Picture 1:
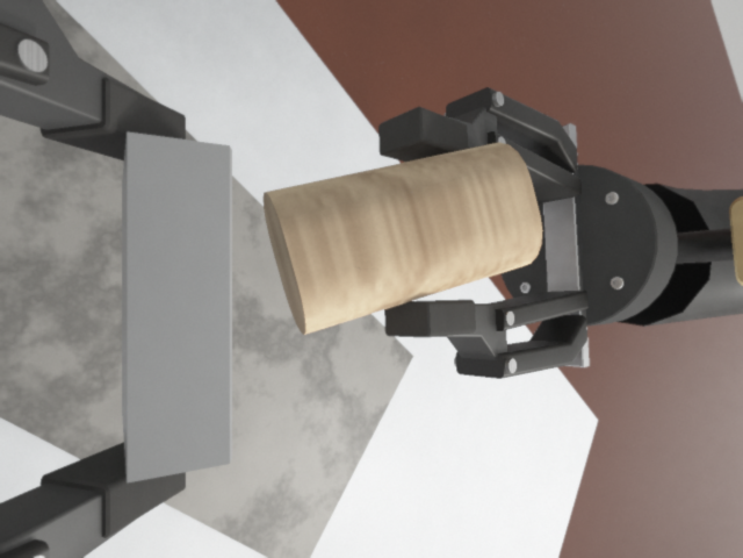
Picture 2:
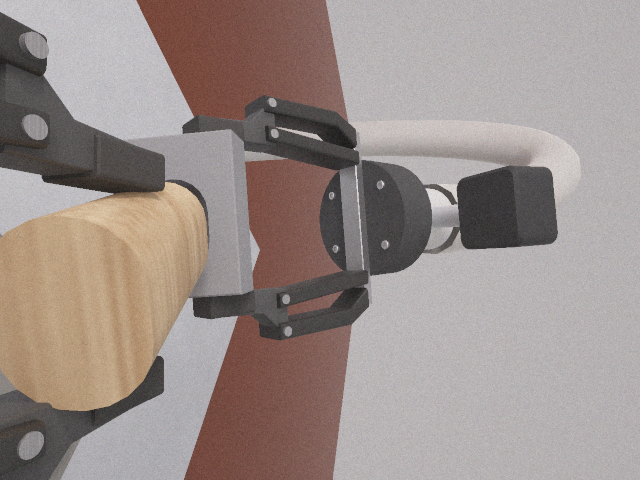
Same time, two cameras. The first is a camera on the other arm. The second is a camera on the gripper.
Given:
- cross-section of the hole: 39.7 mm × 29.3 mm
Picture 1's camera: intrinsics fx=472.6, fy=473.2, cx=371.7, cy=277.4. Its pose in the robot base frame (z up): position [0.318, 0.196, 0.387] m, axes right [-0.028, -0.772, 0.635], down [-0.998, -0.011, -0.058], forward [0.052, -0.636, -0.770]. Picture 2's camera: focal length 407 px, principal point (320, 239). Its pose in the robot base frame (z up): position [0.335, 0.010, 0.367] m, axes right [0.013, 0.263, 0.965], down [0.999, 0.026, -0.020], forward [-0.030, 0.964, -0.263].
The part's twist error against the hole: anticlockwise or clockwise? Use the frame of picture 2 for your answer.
The twist error is clockwise.

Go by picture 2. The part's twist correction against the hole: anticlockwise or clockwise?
The twist correction is anticlockwise.

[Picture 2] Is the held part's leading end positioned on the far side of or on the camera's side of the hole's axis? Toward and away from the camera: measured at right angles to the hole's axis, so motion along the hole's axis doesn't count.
camera's side

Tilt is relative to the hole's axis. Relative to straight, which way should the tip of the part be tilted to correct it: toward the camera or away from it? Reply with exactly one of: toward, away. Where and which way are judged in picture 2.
toward

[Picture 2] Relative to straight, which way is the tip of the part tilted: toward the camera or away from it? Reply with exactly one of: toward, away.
away

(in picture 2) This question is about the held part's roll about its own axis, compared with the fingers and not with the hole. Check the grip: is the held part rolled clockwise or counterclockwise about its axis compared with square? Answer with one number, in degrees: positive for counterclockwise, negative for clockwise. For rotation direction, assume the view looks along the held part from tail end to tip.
+1

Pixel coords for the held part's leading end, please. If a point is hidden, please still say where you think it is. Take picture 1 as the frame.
(283, 264)

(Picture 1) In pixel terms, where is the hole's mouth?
(210, 280)

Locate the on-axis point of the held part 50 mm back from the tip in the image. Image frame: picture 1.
(447, 221)

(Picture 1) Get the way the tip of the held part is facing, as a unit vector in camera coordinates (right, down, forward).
[-0.92, 0.26, -0.30]

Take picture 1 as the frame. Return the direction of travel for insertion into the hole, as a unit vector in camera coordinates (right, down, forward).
[-0.88, 0.00, -0.48]

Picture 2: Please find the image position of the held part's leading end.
(166, 236)

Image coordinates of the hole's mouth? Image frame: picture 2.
(173, 228)

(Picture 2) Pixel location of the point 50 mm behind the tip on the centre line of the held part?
(113, 282)

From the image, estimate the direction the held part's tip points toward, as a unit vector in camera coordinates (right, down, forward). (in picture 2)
[-0.12, -0.22, 0.97]

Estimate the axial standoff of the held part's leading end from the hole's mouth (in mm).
18 mm

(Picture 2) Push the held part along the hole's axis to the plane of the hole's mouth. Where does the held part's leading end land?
(186, 238)

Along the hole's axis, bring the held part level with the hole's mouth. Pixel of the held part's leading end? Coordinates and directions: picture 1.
(214, 263)

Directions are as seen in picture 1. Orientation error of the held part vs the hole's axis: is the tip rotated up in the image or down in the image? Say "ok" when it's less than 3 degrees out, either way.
down

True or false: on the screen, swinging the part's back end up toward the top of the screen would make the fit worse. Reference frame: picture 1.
True
